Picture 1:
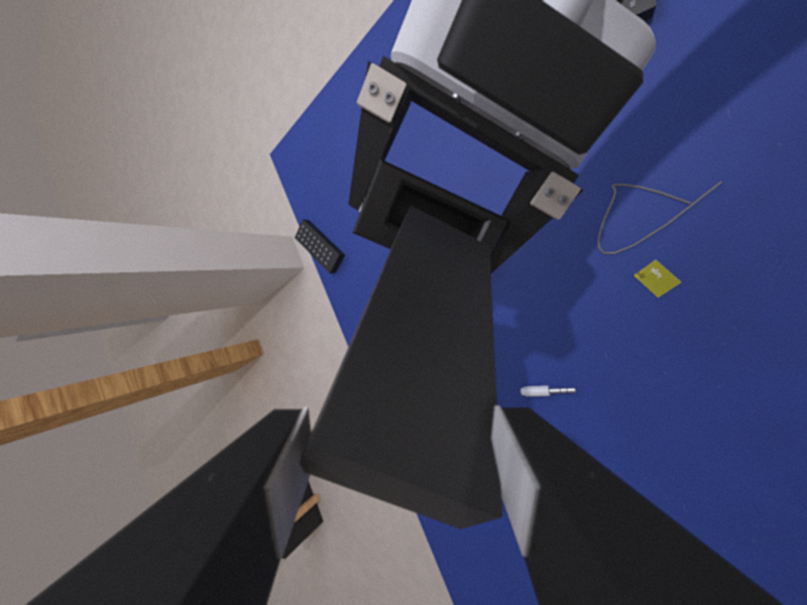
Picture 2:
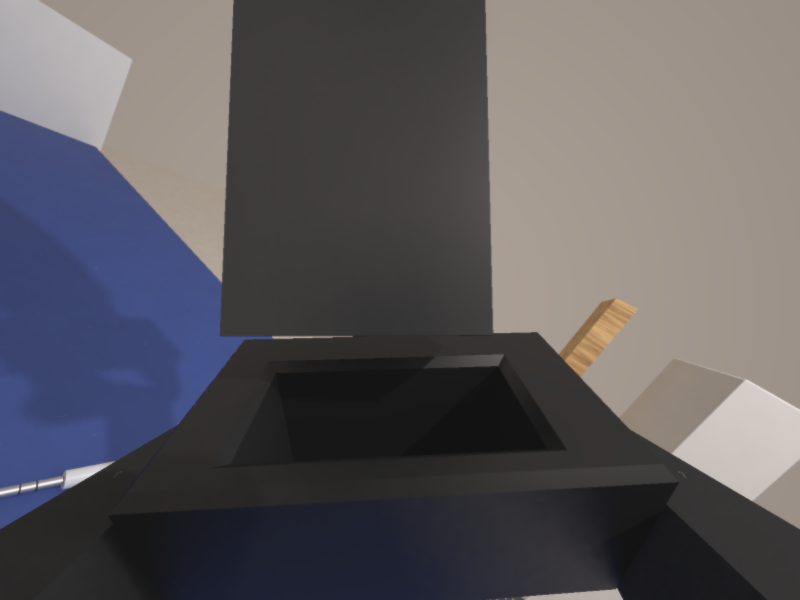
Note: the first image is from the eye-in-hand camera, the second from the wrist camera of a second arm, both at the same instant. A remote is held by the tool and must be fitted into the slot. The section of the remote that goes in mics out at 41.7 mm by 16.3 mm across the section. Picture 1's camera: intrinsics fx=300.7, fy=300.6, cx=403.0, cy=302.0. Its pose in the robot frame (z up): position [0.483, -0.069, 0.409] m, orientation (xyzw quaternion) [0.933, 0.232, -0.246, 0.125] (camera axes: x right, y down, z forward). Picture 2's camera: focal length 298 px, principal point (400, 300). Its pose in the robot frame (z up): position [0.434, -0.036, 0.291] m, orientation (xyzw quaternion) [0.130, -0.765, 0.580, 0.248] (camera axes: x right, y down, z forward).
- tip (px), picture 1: (442, 239)
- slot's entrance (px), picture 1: (437, 222)
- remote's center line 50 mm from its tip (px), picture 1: (429, 306)
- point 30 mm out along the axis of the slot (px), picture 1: (446, 222)
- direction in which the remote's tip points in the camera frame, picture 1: [0.19, -0.64, 0.74]
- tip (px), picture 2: (363, 334)
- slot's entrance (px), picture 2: (391, 397)
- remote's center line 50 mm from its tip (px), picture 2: (365, 71)
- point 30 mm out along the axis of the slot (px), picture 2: (390, 219)
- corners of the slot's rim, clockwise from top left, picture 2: (274, 366), (499, 359), (549, 440), (227, 456)
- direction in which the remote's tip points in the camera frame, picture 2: [0.00, 1.00, -0.07]
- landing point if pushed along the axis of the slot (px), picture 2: (365, 373)
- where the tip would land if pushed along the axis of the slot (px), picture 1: (440, 238)

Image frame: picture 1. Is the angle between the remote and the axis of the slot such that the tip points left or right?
right

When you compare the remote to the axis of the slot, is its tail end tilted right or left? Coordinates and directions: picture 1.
left

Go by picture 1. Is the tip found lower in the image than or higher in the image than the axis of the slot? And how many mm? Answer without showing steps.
lower, 8.1 mm

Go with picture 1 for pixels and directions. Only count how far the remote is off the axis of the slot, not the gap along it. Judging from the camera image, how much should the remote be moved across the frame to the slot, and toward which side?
1.7 mm toward the left

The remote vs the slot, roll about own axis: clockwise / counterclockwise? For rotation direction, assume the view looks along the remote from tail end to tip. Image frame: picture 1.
clockwise

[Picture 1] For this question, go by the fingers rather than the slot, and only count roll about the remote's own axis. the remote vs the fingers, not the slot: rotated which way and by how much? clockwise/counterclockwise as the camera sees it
clockwise, 24°

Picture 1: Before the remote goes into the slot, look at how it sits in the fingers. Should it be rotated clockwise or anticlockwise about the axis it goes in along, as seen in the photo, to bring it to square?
It should be rotated anticlockwise.

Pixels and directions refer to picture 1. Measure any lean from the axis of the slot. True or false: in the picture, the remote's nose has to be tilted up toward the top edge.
False

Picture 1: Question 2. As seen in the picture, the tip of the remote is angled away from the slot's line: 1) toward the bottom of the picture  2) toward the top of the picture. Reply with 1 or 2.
2
